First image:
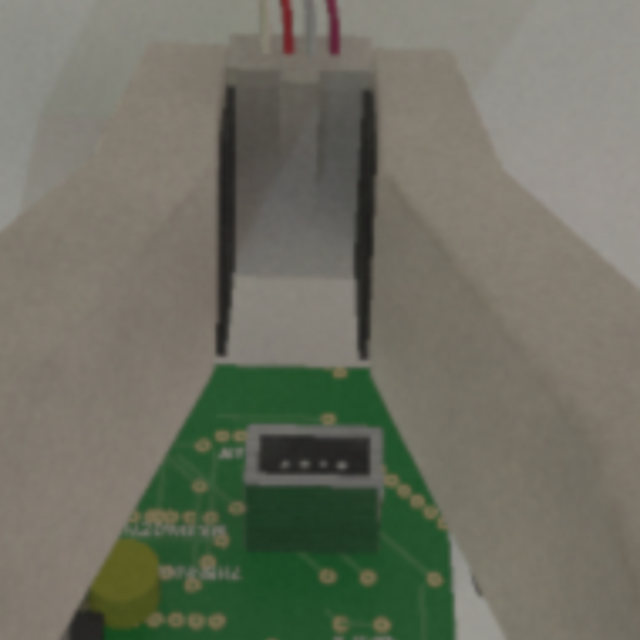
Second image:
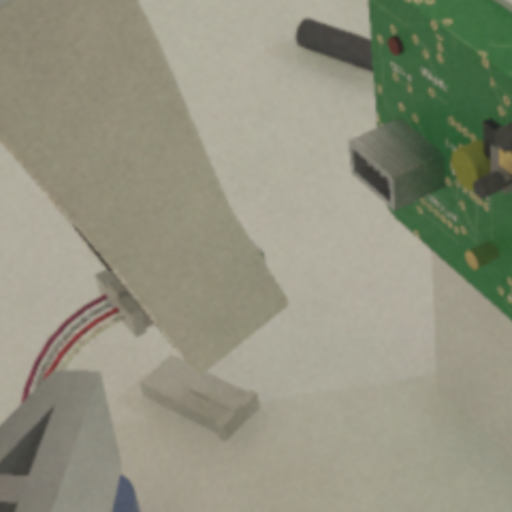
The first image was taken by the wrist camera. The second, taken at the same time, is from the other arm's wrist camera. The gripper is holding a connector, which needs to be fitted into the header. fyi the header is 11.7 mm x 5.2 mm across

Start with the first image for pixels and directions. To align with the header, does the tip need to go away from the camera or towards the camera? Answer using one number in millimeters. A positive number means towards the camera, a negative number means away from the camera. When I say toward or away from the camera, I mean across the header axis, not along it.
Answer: +1
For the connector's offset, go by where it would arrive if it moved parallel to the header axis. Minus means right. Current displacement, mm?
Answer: 3 mm
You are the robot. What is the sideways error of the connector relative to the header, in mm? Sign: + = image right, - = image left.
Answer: -3 mm
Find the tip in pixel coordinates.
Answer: [294, 263]
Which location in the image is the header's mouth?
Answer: [314, 455]
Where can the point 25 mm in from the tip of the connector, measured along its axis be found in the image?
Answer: [300, 57]
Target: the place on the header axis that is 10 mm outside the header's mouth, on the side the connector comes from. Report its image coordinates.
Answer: [316, 390]
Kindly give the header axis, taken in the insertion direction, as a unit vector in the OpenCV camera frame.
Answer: [-0.03, 0.81, 0.59]
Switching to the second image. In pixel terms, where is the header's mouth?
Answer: [371, 175]
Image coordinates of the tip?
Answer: [249, 244]
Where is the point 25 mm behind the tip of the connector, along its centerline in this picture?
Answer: [118, 304]
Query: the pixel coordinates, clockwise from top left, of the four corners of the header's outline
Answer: [352, 148], [389, 179], [390, 202], [354, 171]
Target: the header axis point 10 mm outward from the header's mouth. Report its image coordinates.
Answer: [325, 196]
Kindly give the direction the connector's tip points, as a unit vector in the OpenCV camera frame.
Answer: [0.78, -0.44, 0.43]
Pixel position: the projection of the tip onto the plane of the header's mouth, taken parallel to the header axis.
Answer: [379, 185]
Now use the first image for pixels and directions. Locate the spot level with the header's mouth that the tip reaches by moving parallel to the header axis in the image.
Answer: [290, 449]
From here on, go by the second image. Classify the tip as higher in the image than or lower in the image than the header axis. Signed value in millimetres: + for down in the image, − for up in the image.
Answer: +2
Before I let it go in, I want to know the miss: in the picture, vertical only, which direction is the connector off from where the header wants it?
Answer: Down
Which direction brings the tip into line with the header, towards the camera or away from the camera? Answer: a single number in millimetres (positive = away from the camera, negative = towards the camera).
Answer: +1
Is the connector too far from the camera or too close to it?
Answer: Too close to the camera, by 1 mm.
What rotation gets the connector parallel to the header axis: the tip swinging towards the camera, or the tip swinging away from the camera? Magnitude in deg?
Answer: 0.0°
